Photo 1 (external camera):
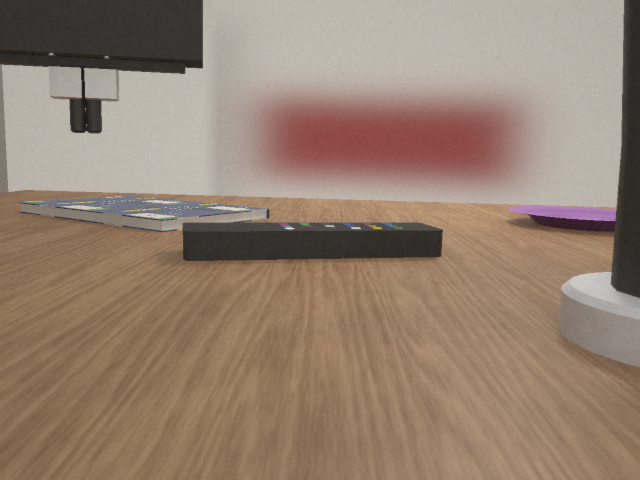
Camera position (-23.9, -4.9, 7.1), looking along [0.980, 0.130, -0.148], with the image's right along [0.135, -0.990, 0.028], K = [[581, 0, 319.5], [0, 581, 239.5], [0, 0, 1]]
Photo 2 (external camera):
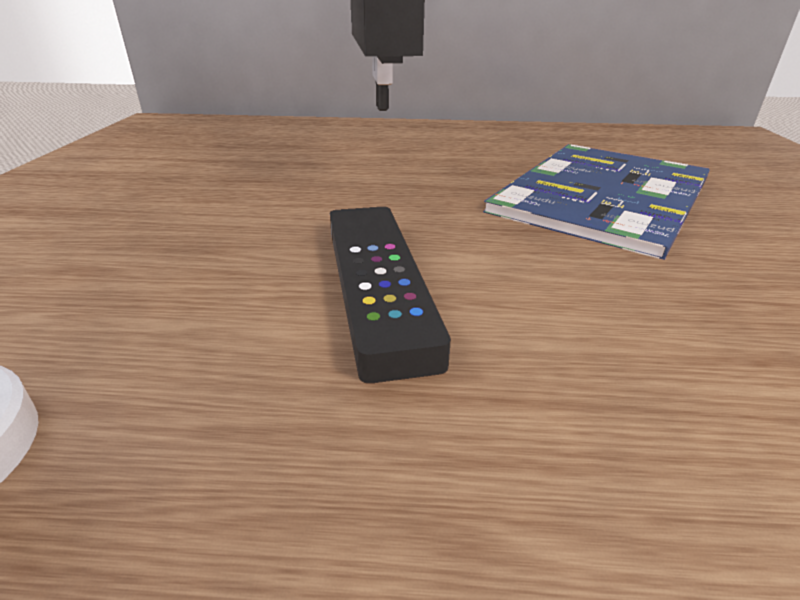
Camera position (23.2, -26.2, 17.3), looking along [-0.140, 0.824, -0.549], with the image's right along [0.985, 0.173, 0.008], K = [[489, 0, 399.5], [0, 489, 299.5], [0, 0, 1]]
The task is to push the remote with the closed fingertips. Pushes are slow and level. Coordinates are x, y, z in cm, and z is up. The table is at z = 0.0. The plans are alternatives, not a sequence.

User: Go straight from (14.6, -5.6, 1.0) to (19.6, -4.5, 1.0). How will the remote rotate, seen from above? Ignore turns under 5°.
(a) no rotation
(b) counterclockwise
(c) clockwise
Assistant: b

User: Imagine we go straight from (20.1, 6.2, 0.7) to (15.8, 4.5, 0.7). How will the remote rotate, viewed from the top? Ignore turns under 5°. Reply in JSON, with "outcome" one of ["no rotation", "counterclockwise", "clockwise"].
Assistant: {"outcome": "counterclockwise"}

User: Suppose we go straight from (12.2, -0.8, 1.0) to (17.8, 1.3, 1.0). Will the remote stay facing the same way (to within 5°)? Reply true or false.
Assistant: true

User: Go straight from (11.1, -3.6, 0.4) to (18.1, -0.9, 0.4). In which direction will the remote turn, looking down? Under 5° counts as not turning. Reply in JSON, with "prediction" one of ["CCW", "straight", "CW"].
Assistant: {"prediction": "CCW"}

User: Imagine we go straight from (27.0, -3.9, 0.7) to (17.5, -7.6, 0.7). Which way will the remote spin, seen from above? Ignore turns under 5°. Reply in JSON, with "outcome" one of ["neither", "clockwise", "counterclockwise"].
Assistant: {"outcome": "clockwise"}

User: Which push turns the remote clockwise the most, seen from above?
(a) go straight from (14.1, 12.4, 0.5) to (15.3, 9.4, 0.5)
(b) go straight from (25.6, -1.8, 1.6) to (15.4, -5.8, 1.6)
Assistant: (b)
